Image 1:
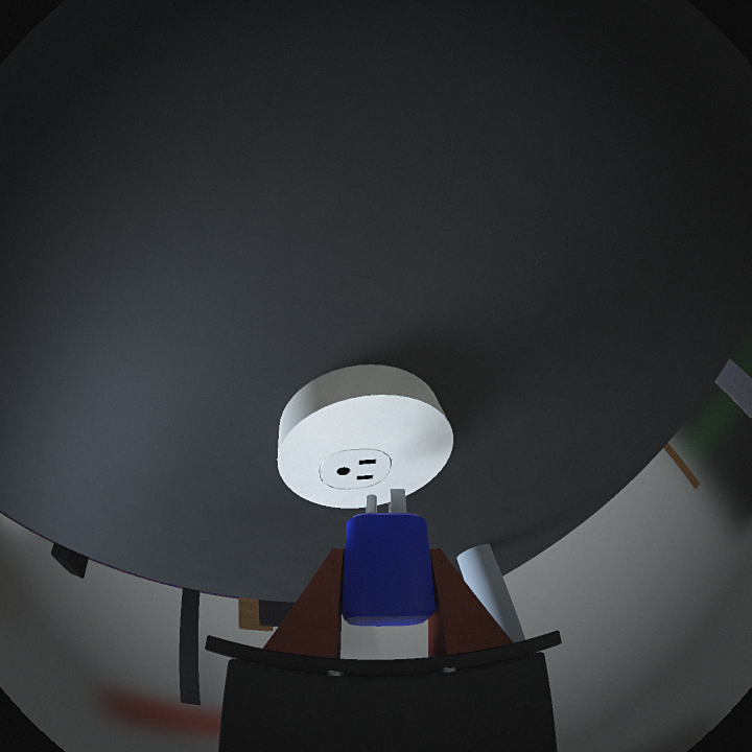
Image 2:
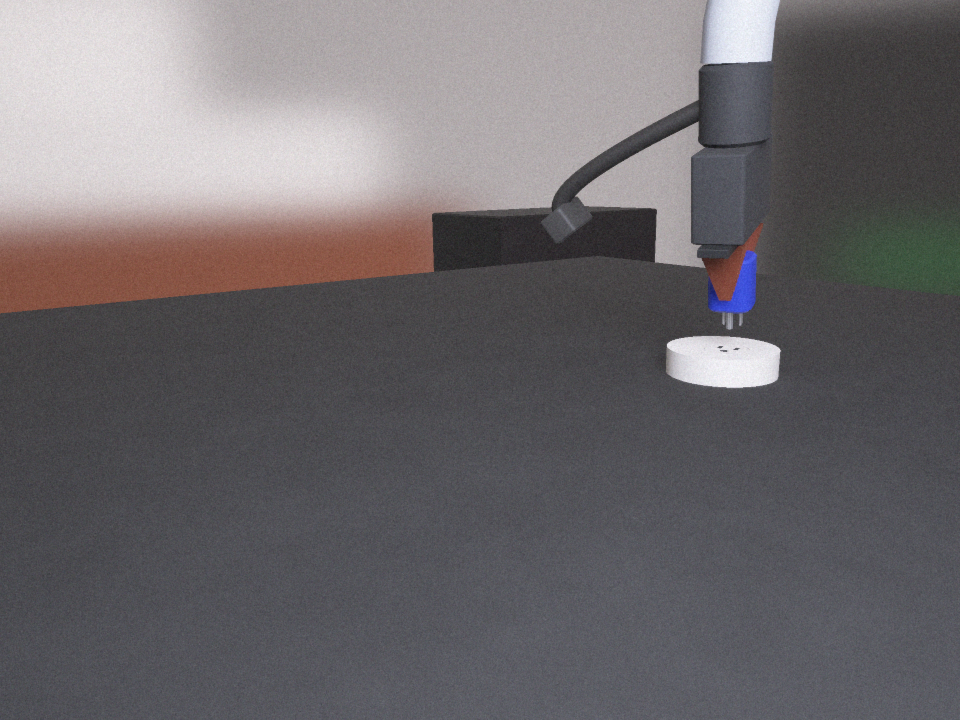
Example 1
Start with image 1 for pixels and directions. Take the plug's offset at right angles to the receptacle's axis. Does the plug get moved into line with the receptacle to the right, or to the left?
left

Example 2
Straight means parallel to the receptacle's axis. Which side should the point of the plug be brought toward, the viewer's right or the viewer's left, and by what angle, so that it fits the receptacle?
The viewer's left, 10°

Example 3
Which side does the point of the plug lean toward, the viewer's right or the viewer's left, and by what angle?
The viewer's right, 10°

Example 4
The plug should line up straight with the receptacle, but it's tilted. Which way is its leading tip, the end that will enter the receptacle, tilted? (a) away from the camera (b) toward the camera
a

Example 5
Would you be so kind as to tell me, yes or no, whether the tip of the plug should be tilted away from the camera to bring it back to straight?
No

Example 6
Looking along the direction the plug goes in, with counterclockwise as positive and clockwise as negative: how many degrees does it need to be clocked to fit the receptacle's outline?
-4°

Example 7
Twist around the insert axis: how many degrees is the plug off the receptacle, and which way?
4°, counterclockwise

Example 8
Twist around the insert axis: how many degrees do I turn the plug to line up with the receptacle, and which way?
4°, clockwise

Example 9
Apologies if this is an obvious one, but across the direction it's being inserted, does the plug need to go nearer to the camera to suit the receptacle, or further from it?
nearer

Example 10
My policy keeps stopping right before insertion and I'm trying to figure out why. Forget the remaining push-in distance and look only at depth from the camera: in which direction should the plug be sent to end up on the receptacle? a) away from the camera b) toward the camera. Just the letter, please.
b

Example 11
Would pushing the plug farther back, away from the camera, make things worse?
Yes
